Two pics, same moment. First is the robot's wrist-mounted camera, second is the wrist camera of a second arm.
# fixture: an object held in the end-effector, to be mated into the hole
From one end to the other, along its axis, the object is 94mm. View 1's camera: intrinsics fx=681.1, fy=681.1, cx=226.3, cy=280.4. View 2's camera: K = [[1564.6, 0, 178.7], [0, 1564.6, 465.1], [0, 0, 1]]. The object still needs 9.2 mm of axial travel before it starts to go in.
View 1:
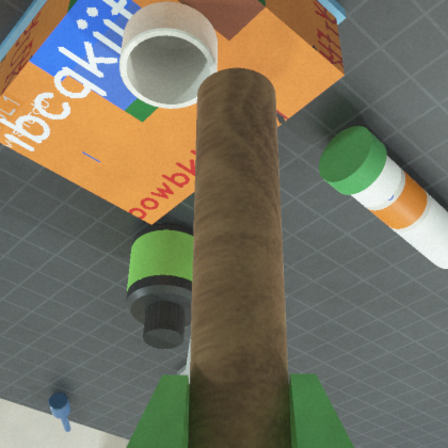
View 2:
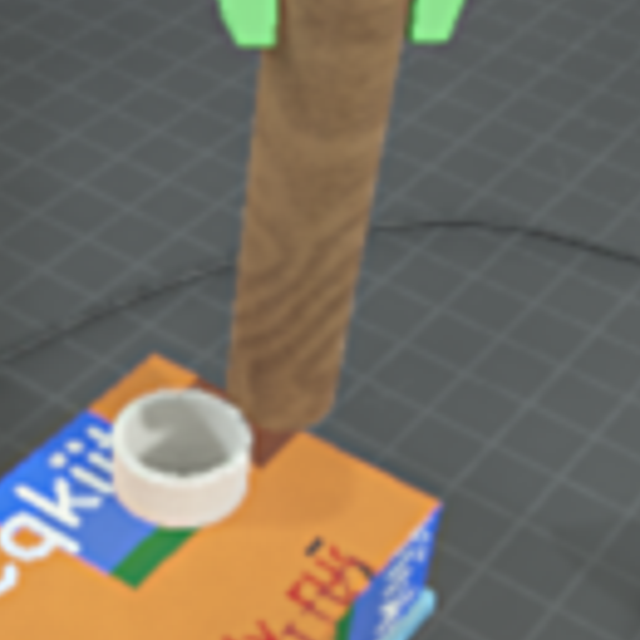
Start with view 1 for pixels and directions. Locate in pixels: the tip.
[236, 97]

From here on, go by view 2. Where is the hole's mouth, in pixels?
[181, 434]

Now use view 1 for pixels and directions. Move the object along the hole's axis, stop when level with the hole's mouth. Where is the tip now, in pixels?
[236, 71]

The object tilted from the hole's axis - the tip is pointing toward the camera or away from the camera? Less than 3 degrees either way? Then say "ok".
Toward

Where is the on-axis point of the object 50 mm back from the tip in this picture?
[238, 293]

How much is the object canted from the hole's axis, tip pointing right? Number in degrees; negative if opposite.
-1

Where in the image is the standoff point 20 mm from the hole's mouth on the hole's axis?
[163, 130]

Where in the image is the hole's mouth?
[168, 71]

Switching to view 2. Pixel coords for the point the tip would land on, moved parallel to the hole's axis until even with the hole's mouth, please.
[276, 429]

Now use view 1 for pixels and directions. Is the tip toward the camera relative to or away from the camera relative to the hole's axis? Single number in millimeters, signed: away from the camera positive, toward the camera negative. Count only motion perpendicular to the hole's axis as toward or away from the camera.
-1.3

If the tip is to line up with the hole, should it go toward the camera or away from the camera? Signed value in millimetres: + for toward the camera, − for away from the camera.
-1.3

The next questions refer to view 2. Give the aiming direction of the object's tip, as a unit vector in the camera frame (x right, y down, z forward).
[-0.05, 0.62, 0.78]

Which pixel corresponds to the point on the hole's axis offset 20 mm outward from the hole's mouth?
[185, 343]

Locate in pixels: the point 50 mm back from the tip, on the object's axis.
[315, 151]

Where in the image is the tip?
[280, 388]

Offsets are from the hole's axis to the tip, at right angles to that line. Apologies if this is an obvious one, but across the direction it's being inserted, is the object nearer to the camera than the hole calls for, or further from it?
further

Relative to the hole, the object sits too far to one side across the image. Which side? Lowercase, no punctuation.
right

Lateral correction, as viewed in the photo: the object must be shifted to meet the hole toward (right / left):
Left

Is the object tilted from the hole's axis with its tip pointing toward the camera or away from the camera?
Away

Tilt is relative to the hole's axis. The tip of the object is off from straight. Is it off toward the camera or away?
away
